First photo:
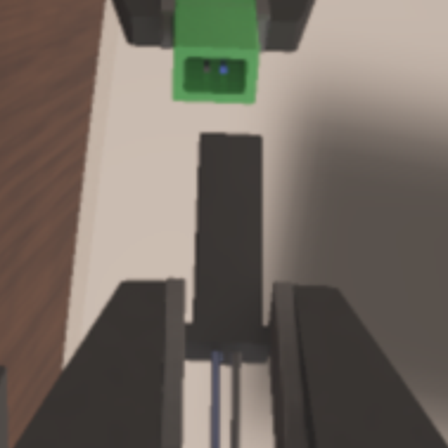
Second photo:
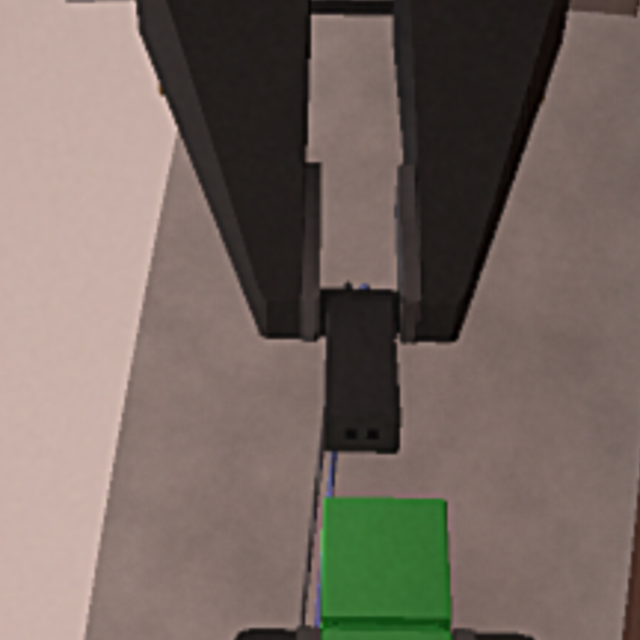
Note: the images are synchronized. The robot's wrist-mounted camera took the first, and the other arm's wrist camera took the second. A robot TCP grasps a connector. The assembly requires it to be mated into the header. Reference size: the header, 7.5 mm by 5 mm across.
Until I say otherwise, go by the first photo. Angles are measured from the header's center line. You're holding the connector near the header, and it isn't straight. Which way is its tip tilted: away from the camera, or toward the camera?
toward
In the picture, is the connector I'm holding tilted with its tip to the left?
No
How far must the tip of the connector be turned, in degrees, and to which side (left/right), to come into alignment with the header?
2.3 degrees, left
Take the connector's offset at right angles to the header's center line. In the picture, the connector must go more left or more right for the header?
More left
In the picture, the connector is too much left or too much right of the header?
Too much right
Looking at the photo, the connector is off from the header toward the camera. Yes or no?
No
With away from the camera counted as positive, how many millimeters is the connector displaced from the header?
2.3 mm
